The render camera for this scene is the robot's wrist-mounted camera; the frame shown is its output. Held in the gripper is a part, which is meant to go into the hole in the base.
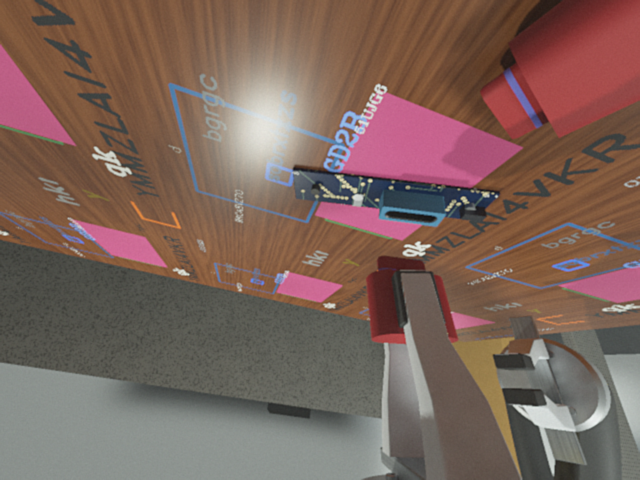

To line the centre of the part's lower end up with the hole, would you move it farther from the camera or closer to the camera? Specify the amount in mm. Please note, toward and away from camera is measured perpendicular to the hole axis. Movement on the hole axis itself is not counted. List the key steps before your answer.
Leading end at [400, 260], hole at [410, 216]
Gap along the axis ≈ 23.4 mm
Pushed straight in, it lands at [400, 220]
Its miss has a component of 3.1 px farther from the camera
Scale that way ≈ 1.09 px/mm
Offset = 3.1 / 1.09 = 2.8 mm
Answer: 2.8 mm closer
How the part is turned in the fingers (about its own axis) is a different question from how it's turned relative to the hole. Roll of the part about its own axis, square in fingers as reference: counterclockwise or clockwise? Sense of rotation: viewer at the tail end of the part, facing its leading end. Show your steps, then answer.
Across its leading end, its midline runs from [378, 257] to [421, 263]
Square in the fingers, that would run from [376, 259] to [423, 260]
So it's rolled about 13° clockwise
Answer: clockwise
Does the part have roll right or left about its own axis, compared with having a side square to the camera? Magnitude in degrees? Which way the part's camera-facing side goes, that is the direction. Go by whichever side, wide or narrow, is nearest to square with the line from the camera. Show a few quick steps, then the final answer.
Across its leading end, its midline runs from [378, 257] to [421, 263]
Square to the camera, that would run from [376, 263] to [425, 256]
So it's rolled about 33° right
Answer: 33° right
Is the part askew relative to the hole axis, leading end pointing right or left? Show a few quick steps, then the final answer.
Leading end at [400, 260]
10 mm back along its center line: [403, 279]
If it were straight, that would be at [400, 279]
The difference has a component of 3.3 px right
At about 2.26 px/mm, that's 3.3 / 2.26 = 1.5 mm
Its tail end leans asin(1.5 / 10) = 9° that way, so its leading end points left
Answer: left
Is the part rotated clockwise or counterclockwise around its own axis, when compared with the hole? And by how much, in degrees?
13° clockwise
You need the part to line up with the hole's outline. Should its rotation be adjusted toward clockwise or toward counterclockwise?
It should be adjusted toward counterclockwise.
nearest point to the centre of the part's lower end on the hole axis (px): [411, 257]
